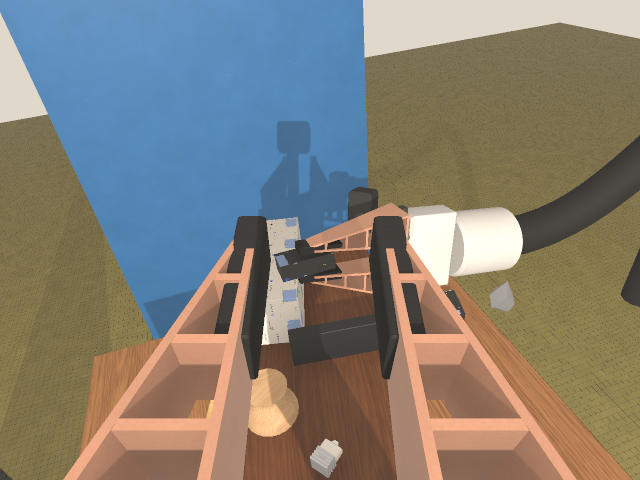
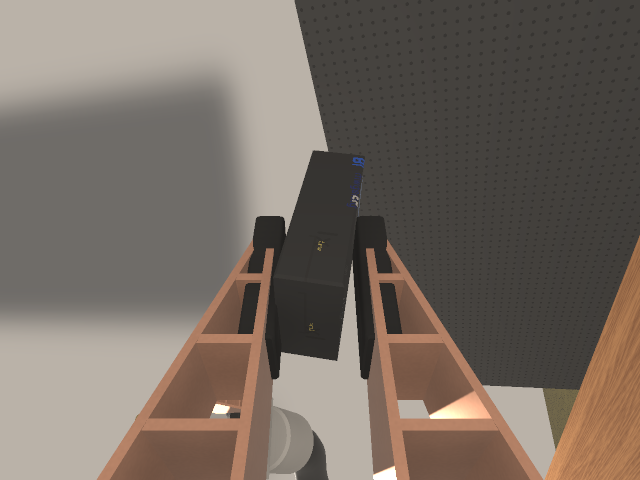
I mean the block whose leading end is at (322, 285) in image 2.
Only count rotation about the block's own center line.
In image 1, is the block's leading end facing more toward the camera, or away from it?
Toward
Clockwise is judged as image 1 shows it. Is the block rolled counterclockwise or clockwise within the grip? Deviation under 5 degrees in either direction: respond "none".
Counterclockwise
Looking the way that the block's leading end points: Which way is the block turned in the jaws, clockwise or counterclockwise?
Clockwise
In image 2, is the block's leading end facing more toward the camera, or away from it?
Away
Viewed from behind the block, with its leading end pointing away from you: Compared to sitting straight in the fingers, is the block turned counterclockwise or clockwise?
Clockwise
